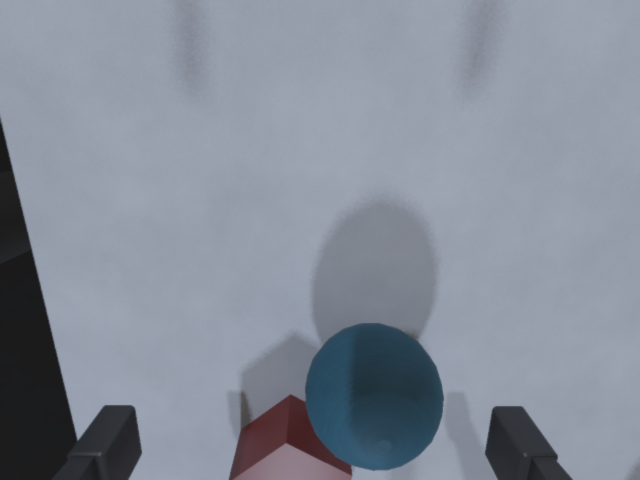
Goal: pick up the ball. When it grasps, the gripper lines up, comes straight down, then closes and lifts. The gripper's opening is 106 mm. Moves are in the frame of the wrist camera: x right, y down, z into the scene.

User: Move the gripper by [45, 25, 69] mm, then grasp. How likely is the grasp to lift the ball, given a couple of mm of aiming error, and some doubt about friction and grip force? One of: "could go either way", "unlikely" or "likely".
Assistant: likely

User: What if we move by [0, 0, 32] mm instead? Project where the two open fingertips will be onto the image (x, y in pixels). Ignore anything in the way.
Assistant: [177, 389] and [452, 390]

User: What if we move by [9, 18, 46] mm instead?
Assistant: [210, 421] and [461, 421]
